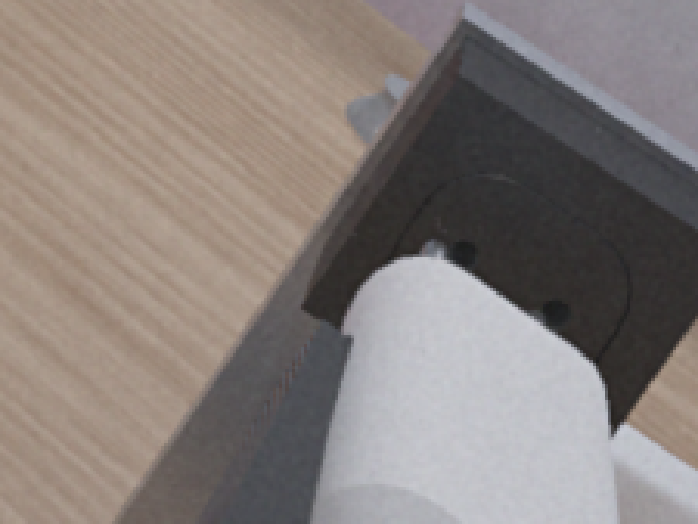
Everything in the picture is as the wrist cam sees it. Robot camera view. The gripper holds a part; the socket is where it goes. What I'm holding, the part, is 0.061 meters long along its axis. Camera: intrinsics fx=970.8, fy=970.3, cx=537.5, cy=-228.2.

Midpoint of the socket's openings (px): [509, 285]
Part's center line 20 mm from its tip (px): [475, 371]
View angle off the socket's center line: 31 deg
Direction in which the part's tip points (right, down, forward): [0.00, -0.05, 1.00]
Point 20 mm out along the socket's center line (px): [506, 363]
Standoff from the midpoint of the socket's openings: 12 mm
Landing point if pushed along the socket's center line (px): [486, 245]
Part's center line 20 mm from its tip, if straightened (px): [477, 372]

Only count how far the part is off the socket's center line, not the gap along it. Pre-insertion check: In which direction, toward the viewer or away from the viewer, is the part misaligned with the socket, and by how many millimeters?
Toward the viewer, 7 mm

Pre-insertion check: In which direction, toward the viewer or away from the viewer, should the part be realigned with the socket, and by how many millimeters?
Away from the viewer, 7 mm

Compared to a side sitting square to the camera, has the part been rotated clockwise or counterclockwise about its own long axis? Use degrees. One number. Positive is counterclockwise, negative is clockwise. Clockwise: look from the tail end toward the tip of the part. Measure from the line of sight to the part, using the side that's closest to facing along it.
-31

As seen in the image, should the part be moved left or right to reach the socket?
Right

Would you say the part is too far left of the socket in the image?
Yes
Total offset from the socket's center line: 8 mm
